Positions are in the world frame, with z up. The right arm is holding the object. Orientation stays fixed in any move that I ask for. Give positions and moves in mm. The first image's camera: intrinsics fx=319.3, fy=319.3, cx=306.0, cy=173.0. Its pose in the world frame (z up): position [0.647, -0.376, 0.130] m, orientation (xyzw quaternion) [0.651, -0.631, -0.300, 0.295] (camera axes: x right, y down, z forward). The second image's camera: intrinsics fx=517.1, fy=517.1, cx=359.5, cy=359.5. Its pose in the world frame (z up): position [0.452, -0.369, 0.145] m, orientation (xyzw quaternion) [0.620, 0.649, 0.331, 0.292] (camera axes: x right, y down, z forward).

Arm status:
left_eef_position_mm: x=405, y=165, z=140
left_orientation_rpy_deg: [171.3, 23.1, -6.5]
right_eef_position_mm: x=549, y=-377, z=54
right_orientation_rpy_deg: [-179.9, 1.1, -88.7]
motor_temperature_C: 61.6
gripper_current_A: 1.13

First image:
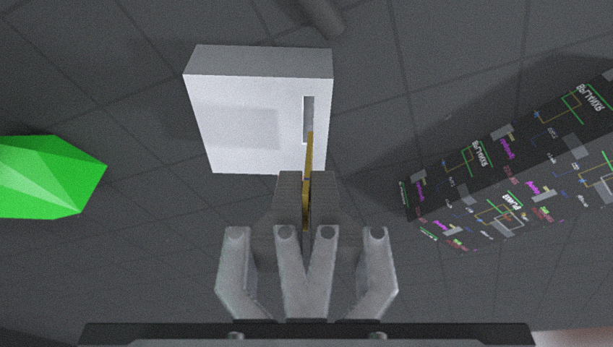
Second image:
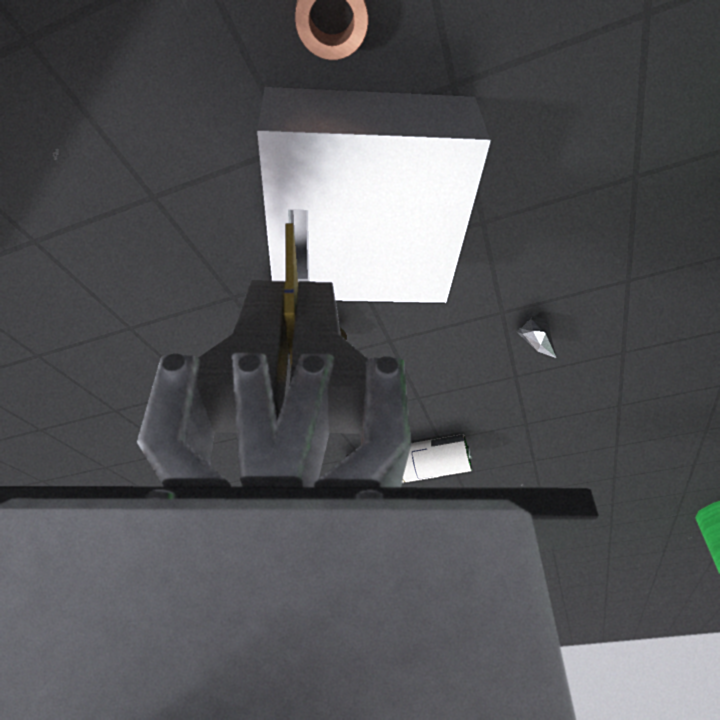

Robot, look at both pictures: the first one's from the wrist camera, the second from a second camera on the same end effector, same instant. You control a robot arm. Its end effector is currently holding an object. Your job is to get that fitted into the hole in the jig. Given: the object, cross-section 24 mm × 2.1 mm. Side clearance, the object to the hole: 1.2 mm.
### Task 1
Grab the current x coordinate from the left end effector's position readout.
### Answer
405
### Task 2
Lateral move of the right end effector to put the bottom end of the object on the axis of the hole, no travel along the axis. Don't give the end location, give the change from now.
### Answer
x=6, y=1, z=0
